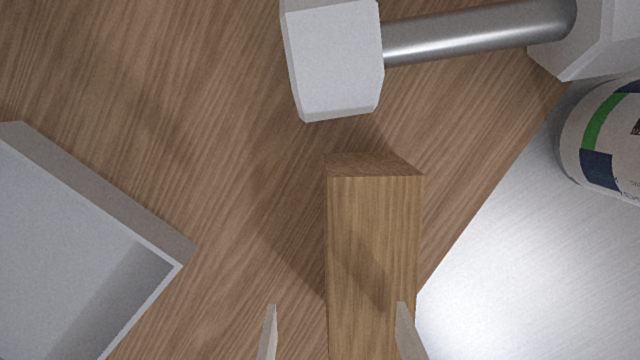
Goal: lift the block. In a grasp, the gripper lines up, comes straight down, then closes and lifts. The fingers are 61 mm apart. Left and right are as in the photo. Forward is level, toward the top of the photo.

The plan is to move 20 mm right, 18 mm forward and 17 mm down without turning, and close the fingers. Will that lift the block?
Yes.

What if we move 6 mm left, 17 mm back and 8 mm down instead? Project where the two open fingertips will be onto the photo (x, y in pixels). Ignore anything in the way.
(269, 338) and (379, 336)

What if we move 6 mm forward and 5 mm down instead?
(277, 306) and (393, 303)

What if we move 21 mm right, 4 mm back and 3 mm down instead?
(318, 324) and (433, 322)

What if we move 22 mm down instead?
(281, 295) and (386, 293)

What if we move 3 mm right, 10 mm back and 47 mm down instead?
(289, 285) and (380, 283)

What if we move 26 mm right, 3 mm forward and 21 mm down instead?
(326, 291) and (431, 289)

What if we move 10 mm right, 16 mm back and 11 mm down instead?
(298, 332) and (406, 330)
